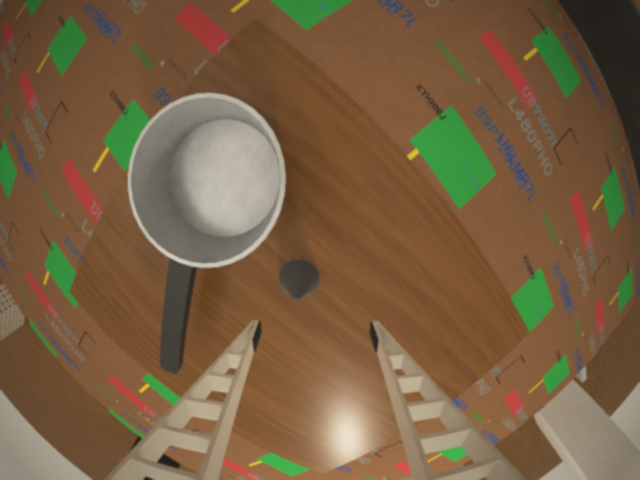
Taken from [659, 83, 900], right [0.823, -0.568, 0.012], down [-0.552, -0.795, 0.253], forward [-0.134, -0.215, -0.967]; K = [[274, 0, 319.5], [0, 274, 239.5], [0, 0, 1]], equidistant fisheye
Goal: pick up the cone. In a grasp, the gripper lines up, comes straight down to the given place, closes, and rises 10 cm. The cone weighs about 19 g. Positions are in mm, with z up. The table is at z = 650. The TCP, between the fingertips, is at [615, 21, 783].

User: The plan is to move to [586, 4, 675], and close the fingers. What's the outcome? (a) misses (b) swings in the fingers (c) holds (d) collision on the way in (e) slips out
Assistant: c

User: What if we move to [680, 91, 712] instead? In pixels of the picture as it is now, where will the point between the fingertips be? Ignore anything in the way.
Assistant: [335, 143]

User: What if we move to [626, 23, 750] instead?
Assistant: [328, 286]
